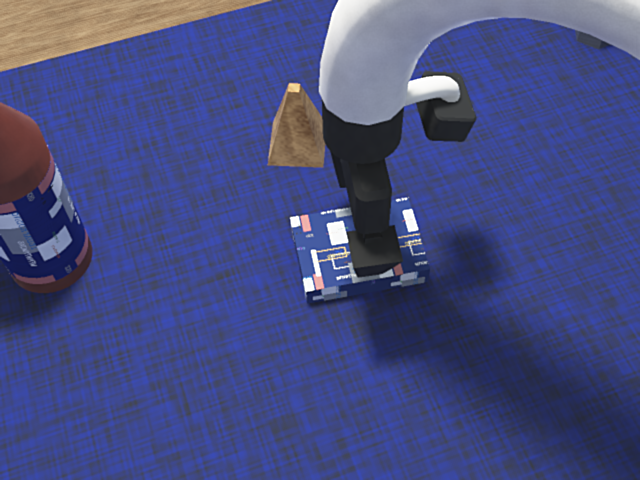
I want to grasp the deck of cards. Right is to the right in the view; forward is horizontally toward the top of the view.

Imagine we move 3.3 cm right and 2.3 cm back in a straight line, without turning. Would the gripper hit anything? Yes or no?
No
